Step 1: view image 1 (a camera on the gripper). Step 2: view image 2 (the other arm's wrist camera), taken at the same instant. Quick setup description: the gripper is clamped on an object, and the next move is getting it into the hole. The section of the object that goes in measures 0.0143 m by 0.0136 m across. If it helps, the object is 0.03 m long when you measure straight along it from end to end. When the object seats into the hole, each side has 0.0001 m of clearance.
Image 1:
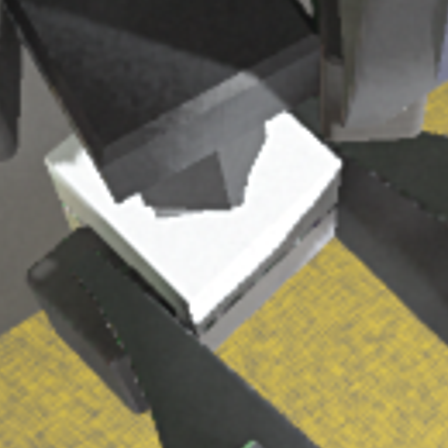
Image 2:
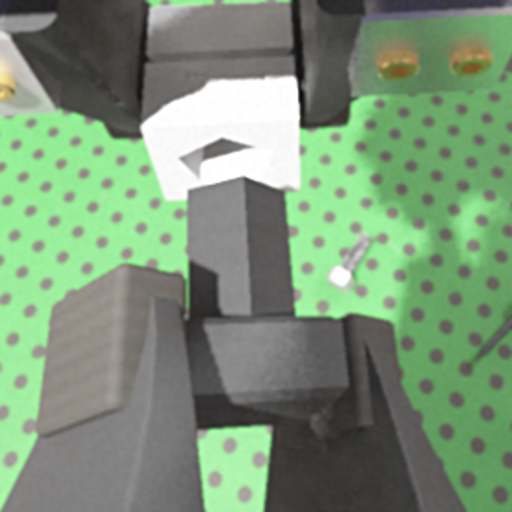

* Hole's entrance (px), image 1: (193, 159)
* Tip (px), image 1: (195, 153)
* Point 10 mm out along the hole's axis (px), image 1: (187, 119)
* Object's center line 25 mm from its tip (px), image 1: (162, 31)
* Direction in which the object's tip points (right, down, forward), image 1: [0.02, 0.50, 0.87]
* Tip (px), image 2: (234, 196)
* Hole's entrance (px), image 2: (227, 162)
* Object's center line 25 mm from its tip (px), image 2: (242, 377)
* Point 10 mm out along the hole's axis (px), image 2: (227, 222)
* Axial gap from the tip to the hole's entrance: 7.1 mm
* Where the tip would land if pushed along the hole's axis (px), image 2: (233, 154)
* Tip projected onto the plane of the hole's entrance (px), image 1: (199, 181)

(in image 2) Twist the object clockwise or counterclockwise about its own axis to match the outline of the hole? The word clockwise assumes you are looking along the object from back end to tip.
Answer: Counterclockwise

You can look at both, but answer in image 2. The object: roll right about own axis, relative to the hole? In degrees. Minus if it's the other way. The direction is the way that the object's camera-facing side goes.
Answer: 14.3

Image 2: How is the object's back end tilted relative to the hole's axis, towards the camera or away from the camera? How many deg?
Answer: Away, 2.7°

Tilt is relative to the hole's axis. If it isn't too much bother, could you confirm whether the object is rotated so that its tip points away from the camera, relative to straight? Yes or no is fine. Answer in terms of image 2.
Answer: No

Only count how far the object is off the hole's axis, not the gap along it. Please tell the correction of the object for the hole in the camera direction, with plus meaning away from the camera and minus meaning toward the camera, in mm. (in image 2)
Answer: +2.4 mm

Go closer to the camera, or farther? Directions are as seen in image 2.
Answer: Farther.

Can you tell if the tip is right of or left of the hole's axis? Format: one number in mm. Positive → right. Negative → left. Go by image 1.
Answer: 0.3

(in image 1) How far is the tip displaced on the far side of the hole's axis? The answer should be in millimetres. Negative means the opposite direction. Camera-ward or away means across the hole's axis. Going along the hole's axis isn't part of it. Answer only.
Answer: -2.6

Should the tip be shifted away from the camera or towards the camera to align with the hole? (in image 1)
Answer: Away
